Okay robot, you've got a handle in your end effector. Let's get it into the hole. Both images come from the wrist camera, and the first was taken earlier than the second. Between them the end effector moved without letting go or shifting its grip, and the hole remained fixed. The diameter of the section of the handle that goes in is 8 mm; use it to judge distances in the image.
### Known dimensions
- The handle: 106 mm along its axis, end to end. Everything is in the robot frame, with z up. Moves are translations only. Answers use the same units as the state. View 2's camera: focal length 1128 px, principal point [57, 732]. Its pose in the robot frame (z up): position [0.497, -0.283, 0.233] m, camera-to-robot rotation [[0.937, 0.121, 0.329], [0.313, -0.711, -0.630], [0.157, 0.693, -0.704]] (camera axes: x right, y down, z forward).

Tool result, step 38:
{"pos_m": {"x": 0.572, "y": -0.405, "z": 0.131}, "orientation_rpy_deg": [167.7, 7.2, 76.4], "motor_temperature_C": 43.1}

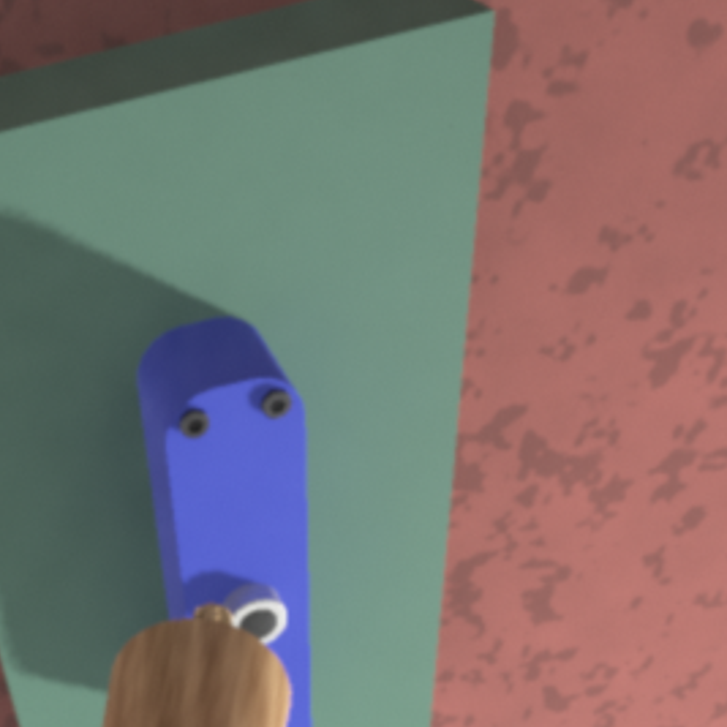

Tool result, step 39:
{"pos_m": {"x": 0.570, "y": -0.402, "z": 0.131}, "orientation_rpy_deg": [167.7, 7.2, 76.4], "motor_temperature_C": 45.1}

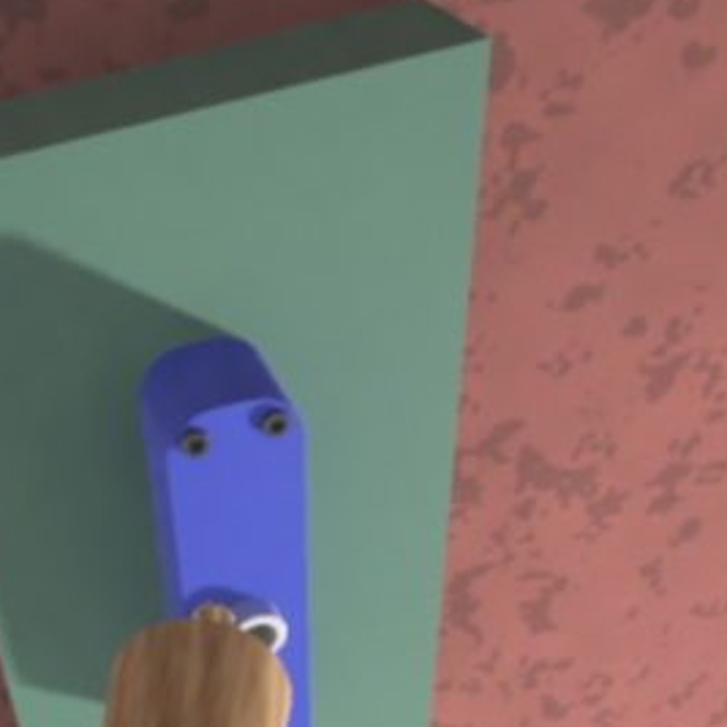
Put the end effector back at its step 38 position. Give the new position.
{"x": 0.572, "y": -0.405, "z": 0.131}
